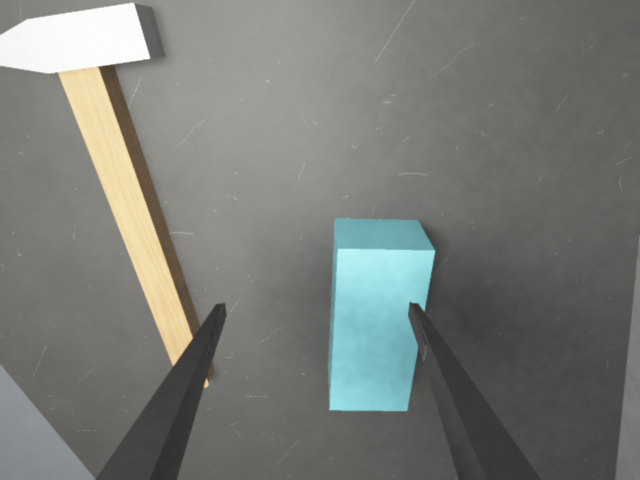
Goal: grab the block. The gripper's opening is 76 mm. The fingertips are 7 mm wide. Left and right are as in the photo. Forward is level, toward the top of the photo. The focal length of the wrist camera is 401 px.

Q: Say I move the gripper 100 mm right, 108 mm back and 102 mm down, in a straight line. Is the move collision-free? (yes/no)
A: no

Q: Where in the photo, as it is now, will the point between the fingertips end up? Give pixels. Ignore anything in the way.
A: (447, 343)

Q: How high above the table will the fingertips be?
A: 19 mm

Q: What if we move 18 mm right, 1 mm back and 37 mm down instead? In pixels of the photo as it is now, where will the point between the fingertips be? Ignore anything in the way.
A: (354, 265)

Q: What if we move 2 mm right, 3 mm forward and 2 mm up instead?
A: (321, 305)

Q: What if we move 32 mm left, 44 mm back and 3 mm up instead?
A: (246, 392)
